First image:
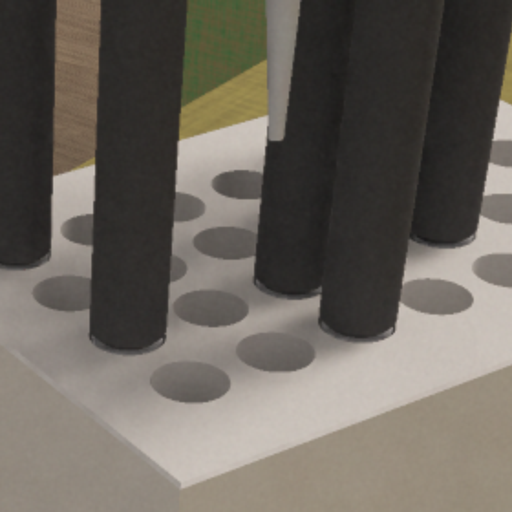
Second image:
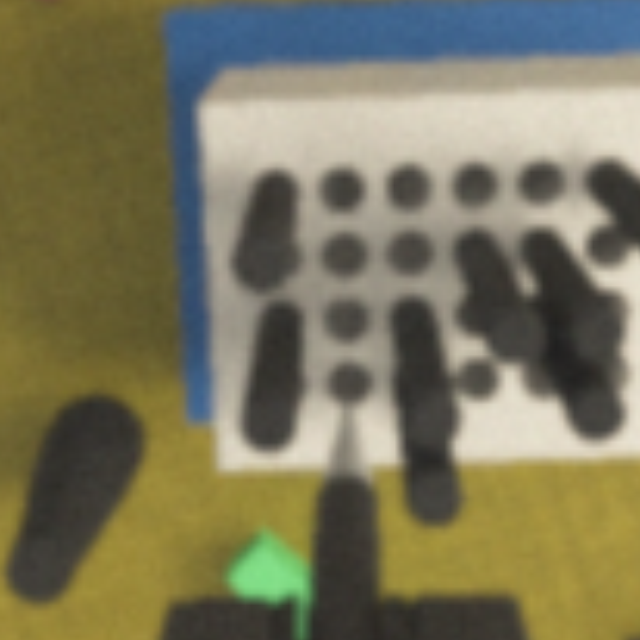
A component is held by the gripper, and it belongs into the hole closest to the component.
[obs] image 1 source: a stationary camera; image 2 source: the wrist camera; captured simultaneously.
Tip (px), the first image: (275, 138)
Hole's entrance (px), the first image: (275, 352)
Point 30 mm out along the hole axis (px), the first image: (301, 101)
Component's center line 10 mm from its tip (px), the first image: (280, 46)
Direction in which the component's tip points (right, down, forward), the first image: [0.06, 0.83, 0.56]
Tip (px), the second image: (348, 405)
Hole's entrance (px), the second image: (349, 384)
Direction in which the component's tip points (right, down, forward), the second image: [0.01, -0.16, 0.99]
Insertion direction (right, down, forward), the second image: [-0.01, -0.20, 0.98]
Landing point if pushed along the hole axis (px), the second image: (347, 367)
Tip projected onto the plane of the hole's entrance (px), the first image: (256, 340)

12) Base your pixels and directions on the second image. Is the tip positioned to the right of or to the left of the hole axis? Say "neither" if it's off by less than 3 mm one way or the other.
neither

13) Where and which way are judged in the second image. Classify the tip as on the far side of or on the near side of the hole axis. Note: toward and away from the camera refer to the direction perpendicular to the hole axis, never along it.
Near side

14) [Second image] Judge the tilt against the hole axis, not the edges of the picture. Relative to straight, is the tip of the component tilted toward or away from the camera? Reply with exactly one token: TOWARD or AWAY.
AWAY

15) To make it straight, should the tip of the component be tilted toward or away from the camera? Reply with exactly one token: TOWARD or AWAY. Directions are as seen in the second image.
TOWARD

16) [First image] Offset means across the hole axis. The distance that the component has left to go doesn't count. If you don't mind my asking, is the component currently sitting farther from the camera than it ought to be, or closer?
farther

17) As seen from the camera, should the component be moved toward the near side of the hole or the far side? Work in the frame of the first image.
near
